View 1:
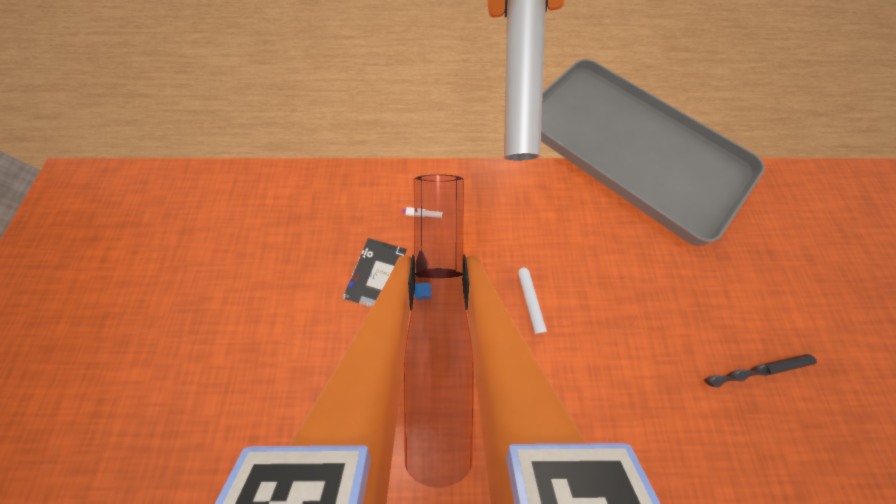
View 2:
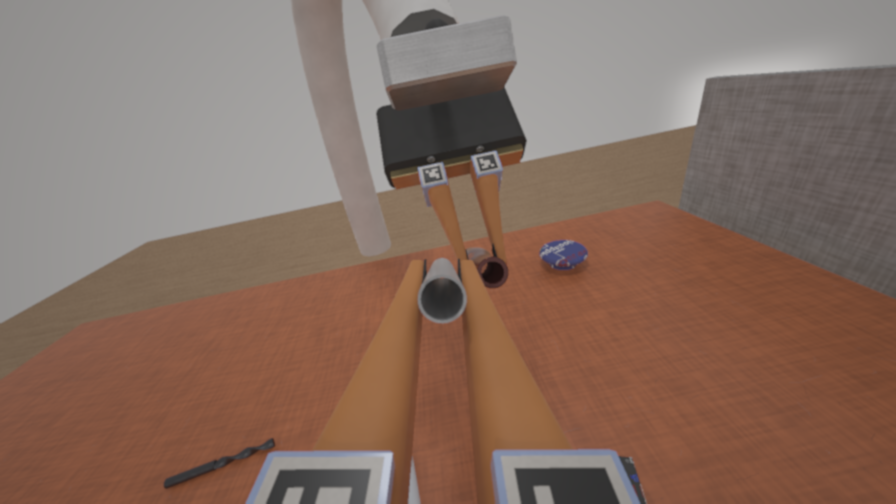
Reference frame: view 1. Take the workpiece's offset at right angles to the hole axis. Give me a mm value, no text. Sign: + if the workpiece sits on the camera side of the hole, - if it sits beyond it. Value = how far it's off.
4.4
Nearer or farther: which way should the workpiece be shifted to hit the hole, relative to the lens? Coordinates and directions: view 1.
Farther
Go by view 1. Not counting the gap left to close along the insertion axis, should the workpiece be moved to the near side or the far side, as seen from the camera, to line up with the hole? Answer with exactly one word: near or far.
far
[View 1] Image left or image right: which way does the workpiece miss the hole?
Image right
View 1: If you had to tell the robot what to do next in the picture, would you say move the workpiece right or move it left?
I'd say move it left.
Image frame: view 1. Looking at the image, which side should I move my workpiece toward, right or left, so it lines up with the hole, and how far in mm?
Left, 25.2 mm
